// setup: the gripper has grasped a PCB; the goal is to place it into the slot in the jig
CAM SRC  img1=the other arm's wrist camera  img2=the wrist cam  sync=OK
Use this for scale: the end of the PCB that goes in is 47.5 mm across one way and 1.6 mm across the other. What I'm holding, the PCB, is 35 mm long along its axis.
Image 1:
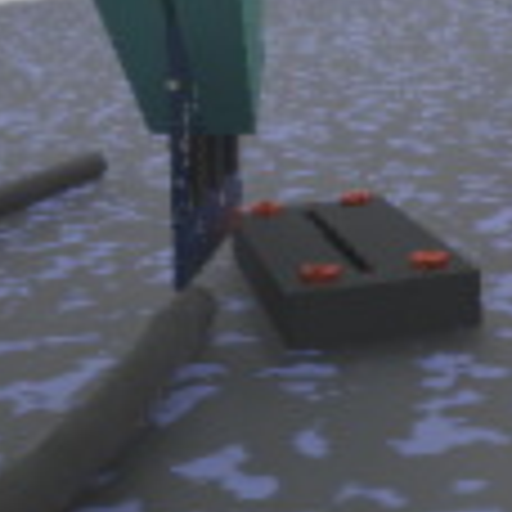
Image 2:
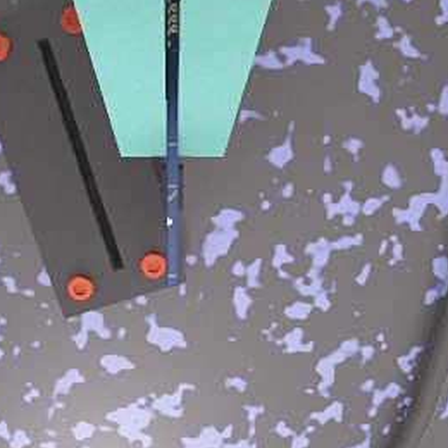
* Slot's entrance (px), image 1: [334, 238]
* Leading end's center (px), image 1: [211, 252]
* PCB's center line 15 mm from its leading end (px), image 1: [209, 151]
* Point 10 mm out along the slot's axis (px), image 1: [329, 173]
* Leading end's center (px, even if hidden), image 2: [172, 112]
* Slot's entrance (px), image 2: [80, 154]
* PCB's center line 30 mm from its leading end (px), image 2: [172, 116]
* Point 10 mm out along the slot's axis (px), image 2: [76, 158]
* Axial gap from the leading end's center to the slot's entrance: 0.6 mm
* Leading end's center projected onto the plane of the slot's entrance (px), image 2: [172, 112]
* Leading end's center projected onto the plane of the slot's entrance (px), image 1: [211, 256]
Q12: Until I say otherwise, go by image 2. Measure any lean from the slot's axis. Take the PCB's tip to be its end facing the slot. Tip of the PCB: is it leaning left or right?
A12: Right.
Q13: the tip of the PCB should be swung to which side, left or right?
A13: left
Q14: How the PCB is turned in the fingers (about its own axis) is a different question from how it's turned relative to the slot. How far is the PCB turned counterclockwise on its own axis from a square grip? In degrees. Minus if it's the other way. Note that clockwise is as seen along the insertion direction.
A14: 0
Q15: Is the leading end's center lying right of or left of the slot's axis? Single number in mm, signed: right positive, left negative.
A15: 17.3
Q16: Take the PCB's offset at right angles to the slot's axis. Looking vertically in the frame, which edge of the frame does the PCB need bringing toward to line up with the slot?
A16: The bottom edge
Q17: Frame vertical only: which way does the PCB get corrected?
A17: Toward the bottom
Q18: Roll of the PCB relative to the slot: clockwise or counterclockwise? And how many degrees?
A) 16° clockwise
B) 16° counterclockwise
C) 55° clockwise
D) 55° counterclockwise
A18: A
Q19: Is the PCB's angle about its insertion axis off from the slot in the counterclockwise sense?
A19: No.
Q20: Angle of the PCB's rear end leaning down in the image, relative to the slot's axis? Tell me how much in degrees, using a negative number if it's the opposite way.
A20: 1
